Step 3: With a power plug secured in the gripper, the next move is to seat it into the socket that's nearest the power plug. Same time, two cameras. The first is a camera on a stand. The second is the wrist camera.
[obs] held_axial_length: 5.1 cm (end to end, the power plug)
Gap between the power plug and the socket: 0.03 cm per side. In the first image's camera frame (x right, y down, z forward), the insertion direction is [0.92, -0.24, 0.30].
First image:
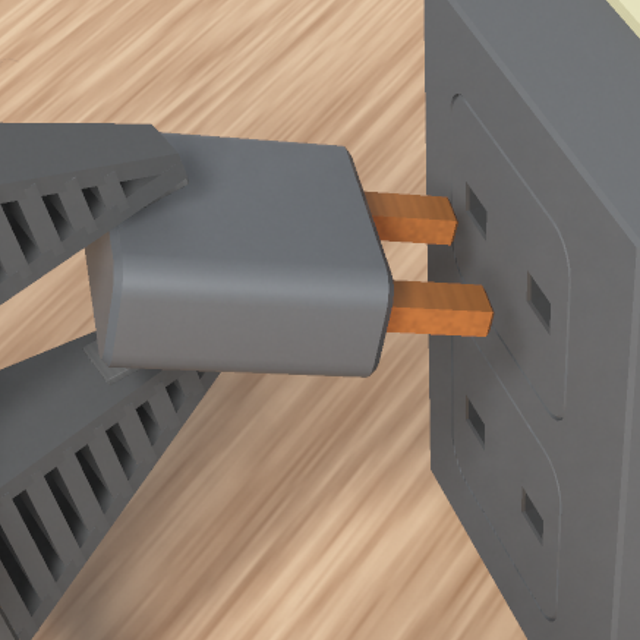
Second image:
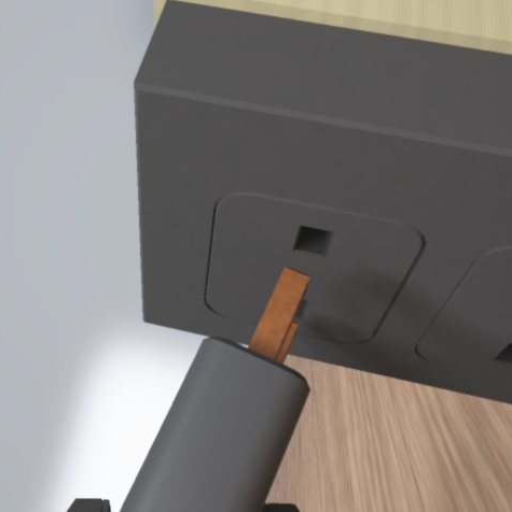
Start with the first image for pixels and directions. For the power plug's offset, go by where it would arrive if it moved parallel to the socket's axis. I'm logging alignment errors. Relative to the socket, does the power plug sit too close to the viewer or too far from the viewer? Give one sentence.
It sits too close to the viewer.
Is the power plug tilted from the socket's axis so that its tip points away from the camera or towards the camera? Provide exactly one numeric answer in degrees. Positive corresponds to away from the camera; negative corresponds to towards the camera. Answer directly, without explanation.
1
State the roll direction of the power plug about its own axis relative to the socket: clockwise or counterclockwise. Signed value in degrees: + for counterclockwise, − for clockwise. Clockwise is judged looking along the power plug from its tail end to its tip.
2
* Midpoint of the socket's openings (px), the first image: [506, 255]
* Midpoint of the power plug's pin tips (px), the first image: [469, 264]
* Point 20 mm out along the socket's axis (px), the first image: [370, 290]
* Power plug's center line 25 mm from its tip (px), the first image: [290, 254]
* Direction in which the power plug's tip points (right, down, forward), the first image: [0.95, 0.05, 0.31]
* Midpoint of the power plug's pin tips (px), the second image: [291, 302]
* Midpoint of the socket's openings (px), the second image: [301, 277]
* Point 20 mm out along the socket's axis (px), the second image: [285, 383]
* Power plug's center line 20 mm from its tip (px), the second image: [243, 411]
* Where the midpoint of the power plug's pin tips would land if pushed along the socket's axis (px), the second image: [296, 272]
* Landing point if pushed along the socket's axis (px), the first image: [509, 254]
